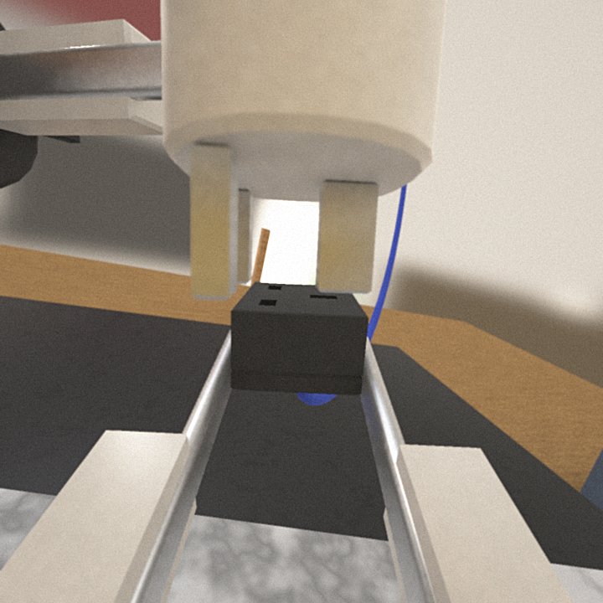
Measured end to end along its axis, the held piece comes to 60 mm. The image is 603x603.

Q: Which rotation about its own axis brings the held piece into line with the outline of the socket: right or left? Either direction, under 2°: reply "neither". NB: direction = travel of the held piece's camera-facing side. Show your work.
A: Across its tip, its midline runs from (216, 287) to (367, 292)
Matched to the socket, that would run from (217, 287) to (369, 293)
So it's rolled about 4° right
=> left
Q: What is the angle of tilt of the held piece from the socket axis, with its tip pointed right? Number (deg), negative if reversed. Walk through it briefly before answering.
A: Tip at (293, 290)
30 mm back along its center line: (301, 76)
If it were straight, that would be at (303, 64)
The difference has a component of 1.9 px left
At about 7.43 px/mm, that's 1.9 / 7.43 = 0.3 mm
Its tail end leans asin(0.3 / 30) = 1° that way, so its tip points right
=> 1
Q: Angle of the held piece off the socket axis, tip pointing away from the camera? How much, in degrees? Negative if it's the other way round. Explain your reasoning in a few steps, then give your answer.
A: If it were straight, the held piece would be seen about 78° from end-on
It's seen about 84° from end-on
Its tail end leans 84 - 78 = 6° farther from the camera, so its tip points closer to the camera
=> -6
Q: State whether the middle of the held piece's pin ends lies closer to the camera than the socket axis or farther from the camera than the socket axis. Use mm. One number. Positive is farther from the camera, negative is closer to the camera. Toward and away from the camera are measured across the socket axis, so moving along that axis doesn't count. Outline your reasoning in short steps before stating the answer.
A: Tip at (293, 290), socket at (300, 295)
Gap along the axis ≈ 13.3 mm
Pushed straight in, it lands at (289, 371)
Its miss has a component of 67.0 px closer to the camera
Scale that way ≈ 1.22 px/mm
Offset = 67.0 / 1.22 = 54.9 mm
=> -54.9
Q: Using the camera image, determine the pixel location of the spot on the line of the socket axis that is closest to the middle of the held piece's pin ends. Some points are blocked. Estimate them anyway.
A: (302, 254)
